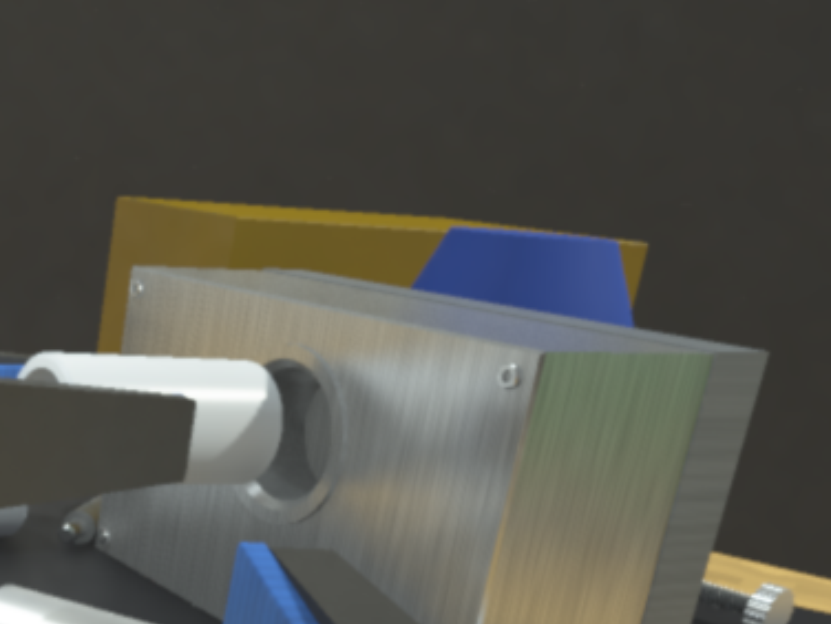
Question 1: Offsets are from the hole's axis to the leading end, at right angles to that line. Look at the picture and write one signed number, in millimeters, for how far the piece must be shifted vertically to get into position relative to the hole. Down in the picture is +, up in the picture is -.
+3 mm
